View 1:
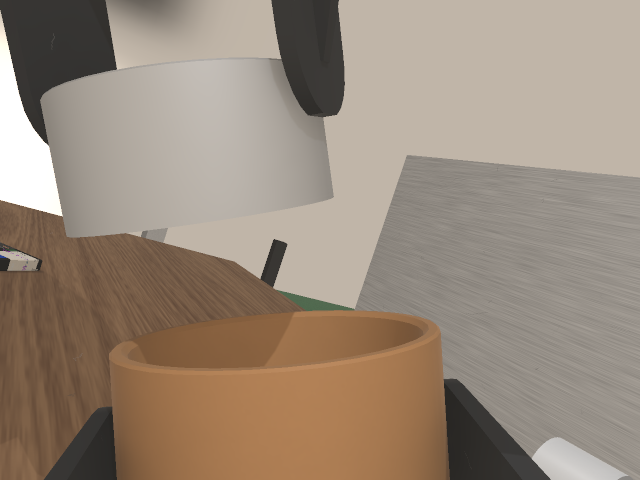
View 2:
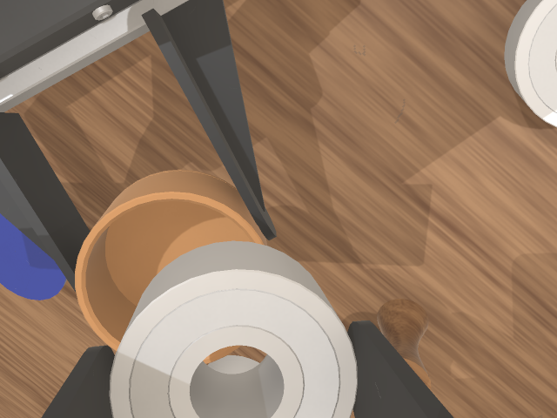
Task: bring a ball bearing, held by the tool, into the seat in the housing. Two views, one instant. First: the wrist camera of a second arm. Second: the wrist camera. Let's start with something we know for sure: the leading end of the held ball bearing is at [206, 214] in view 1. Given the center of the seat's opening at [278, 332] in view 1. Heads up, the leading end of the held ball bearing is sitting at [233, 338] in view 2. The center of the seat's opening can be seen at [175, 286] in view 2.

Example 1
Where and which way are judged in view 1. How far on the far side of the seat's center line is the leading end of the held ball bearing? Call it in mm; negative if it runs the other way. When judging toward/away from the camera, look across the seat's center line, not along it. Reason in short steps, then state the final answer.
View 1: leading end at [206, 214], seat at [278, 332]
View 2: leading end at [233, 338], seat at [175, 286]
Let g be the gap along the axis, d the offset away from view 1's camera, and s the offset to the right in view 1
s ≈ -10.8 mm
In view 1 it looks 21.6 mm out along the axis: 0.99 g + 0.16 d + 0.01 s = 21.6
In view 2 it looks 15.3 mm across the axis (right is positive): 0.71 d - 0.7 s = 15.3
Solving: g = 20.2 mm, d = 10.9 mm
=> 10.9
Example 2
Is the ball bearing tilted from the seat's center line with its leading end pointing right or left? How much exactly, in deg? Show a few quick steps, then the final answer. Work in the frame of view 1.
Leading end at [206, 214]
20 mm back along its center line: [187, 99]
If it were straight, that would be at [198, 101]
The difference has a component of 10.5 px left
At about 5.83 px/mm, that's 10.5 / 5.83 = 1.8 mm
Its tail end leans asin(1.8 / 20) = 5° that way, so its leading end points right
=> right, 5°
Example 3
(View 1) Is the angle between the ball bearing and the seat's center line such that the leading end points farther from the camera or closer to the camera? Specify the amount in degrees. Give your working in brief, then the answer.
If it were straight, the ball bearing would be seen about 93° from end-on
It's seen about 87° from end-on
Its tail end leans 93 - 87 = 6° closer to the camera, so its leading end points farther from the camera
=> farther, 6°
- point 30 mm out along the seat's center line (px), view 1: [266, 146]
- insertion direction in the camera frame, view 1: [0.06, 1.00, 0.00]
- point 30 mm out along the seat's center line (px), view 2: [161, 353]
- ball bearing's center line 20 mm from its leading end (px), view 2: [237, 384]
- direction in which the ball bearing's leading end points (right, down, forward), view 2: [-0.12, -0.17, 0.98]
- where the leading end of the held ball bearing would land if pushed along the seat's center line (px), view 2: [232, 296]
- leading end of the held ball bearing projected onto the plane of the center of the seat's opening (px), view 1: [213, 328]
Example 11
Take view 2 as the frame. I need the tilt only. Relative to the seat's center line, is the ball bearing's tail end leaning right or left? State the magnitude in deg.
0°
